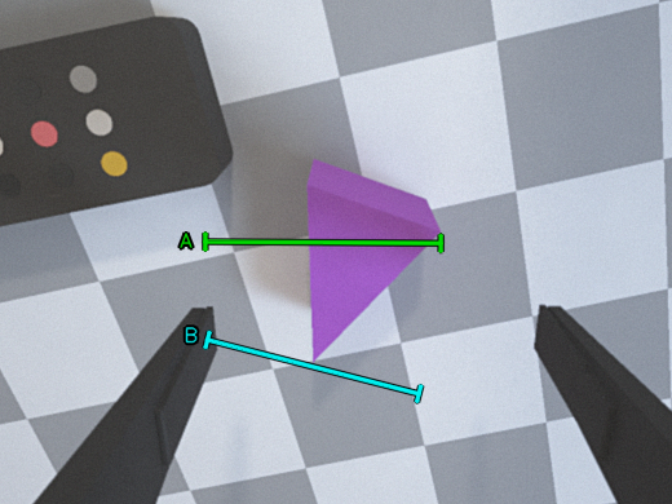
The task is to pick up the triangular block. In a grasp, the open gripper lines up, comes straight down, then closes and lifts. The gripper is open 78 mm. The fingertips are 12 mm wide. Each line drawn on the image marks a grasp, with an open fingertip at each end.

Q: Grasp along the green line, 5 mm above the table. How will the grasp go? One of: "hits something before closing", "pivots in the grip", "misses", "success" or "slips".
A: success
